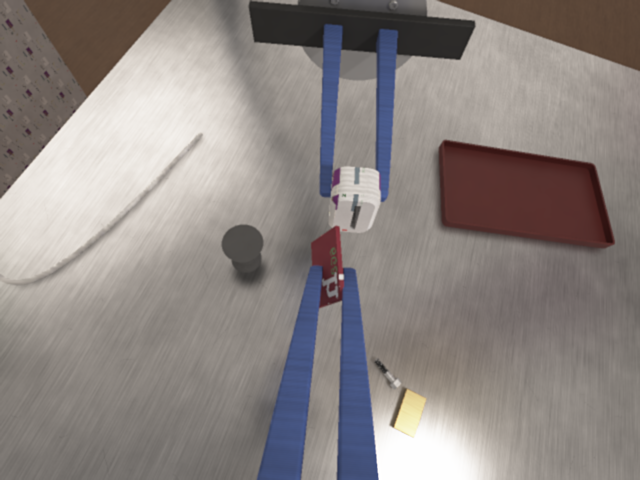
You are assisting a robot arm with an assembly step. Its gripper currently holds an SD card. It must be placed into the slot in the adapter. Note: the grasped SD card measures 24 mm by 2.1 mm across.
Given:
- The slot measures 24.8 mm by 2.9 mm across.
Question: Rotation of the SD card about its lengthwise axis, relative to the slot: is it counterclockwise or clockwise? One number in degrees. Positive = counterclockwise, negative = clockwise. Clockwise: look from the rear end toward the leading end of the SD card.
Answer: -26
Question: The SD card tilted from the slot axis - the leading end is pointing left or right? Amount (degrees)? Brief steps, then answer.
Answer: Leading end at (324, 234)
30 mm back along its center line: (328, 300)
If it were straight, that would be at (319, 299)
The difference has a component of 8.5 px right
At about 2.34 px/mm, that's 8.5 / 2.34 = 3.6 mm
Its rear end leans asin(3.6 / 30) = 7° that way, so its leading end points left
=> Left, 7 deg
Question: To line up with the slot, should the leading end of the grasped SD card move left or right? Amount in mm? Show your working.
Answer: Leading end at (324, 234), slot at (354, 218)
Gap along the axis ≈ 10.2 mm
Pushed straight in, it lands at (325, 214)
Its miss has a component of 29.1 px left
Scale that way ≈ 2.12 px/mm
Offset = 29.1 / 2.12 = 13.7 mm
=> Right, 13.7 mm
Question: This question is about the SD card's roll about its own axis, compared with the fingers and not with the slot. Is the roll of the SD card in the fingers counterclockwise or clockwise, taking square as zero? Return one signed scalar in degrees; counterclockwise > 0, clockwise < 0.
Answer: -29
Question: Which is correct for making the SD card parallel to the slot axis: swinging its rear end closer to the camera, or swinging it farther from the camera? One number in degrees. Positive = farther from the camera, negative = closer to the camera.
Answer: -4
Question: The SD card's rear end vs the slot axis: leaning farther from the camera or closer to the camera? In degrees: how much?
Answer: Farther, 4 deg
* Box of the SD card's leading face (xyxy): [310, 225, 339, 242]
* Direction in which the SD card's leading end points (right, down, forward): [-0.06, -0.94, 0.33]
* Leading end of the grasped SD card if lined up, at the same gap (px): (354, 238)
